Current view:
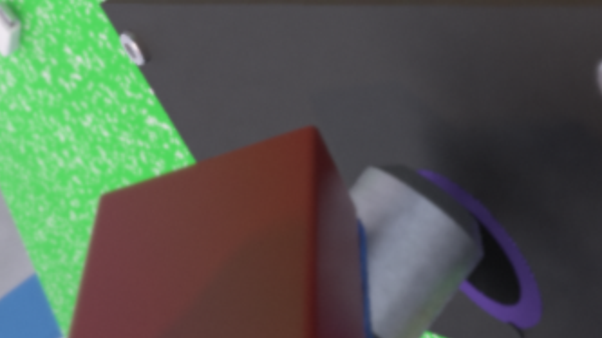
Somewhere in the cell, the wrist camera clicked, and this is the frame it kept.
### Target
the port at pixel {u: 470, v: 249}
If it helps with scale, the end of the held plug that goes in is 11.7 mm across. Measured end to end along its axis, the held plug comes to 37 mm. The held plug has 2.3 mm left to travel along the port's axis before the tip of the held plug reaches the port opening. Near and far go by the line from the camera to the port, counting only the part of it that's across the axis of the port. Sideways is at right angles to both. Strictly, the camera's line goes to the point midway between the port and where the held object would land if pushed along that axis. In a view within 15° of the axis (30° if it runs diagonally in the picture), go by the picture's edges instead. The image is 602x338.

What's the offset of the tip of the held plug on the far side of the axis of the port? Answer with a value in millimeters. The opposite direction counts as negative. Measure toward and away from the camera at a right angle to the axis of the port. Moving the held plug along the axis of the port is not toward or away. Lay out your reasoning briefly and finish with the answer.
Leading end at x=436, y=195, port at x=470, y=249
Gap along the axis ≈ 2.3 mm
Pushed straight in, it lands at x=457, y=178
Its miss has a component of 34.7 px towards the camera
Scale that way ≈ 4.52 px/mm
Offset = 34.7 / 4.52 = 7.7 mm
So: -7.7
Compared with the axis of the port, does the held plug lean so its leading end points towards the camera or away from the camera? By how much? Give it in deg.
Towards, 12°
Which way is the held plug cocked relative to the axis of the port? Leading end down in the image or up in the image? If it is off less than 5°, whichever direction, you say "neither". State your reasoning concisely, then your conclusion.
Leading end at x=436, y=195
10 mm back along its center line: x=362, y=293
If it were straight, that would be at x=345, y=269
The difference has a component of 28.7 px down in the image
At about 12.66 px/mm, that's 28.7 / 12.66 = 2.3 mm
Its rear end leans asin(2.3 / 10) = 13° that way, so its leading end points up in the image
So: Up
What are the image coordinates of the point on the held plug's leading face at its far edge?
x=429, y=200
